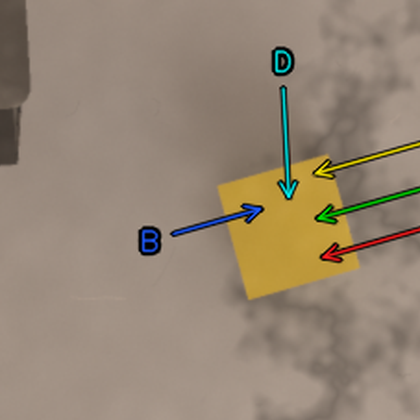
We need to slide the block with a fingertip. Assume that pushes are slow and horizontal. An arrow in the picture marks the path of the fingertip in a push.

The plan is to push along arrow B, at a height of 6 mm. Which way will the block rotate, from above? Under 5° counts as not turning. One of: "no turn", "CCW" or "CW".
CW
